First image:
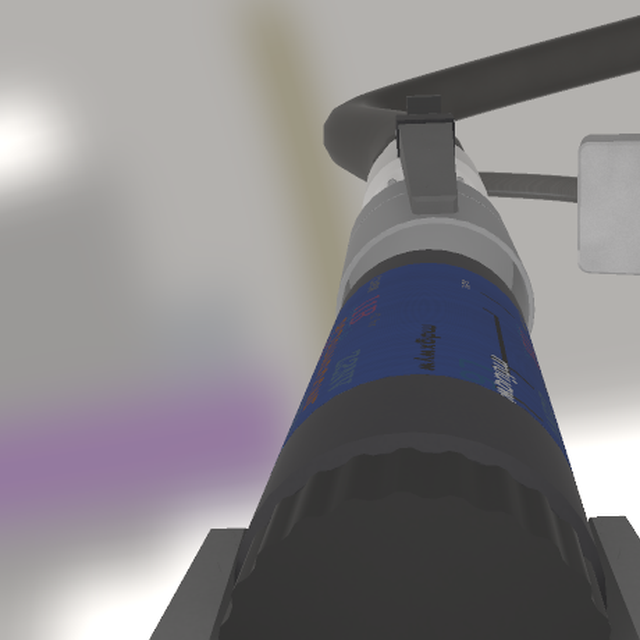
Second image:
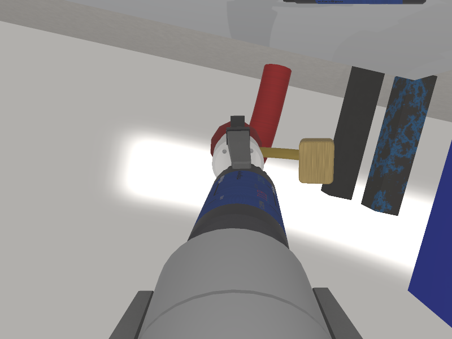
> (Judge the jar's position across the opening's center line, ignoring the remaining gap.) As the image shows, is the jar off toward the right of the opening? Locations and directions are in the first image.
No
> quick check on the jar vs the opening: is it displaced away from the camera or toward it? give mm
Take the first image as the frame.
toward the camera, 2.2 mm
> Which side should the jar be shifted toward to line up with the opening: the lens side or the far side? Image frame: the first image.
the far side
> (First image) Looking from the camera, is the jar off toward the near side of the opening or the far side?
Near side
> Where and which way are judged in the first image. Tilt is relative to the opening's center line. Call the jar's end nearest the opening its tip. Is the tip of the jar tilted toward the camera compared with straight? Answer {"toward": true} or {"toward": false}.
{"toward": false}
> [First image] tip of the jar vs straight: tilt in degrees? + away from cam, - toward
+5°
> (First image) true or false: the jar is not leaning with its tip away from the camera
false
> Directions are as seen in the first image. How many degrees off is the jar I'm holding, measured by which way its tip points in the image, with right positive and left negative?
3°
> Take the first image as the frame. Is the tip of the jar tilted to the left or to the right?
The tip is tilted to the right.
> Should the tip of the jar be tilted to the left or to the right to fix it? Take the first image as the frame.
The tip should be tilted to the left.
